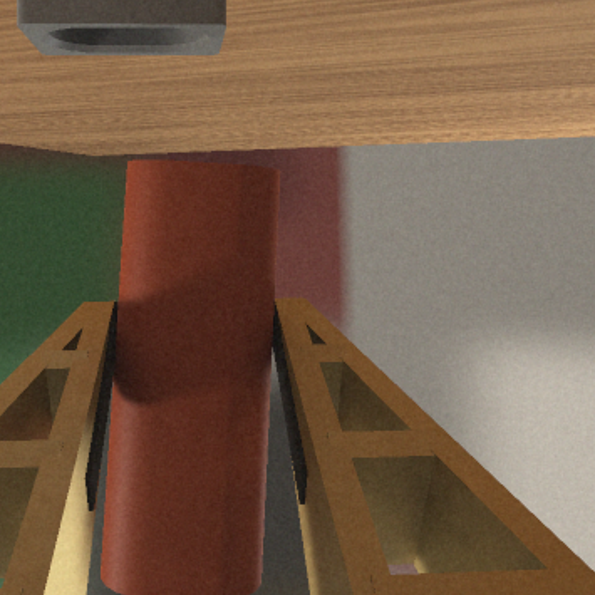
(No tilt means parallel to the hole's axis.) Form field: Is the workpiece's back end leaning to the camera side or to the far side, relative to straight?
The back end leans 2° to the camera side.

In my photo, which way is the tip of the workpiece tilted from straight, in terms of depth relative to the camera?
Away from the camera

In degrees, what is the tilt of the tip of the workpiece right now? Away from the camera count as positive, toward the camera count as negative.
+2°

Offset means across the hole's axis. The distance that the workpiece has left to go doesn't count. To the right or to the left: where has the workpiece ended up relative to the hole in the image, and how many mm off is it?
To the right, 11.3 mm

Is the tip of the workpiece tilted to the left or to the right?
The tip is tilted to the right.

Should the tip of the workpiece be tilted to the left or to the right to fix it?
The tip should be tilted to the left.

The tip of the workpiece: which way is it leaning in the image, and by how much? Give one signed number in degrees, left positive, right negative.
-4°
